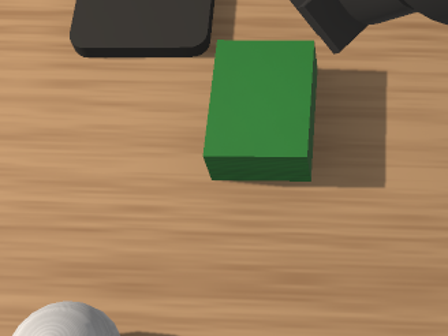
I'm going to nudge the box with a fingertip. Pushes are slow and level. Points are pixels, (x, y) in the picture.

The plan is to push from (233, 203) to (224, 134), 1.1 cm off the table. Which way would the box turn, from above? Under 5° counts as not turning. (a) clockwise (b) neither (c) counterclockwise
a
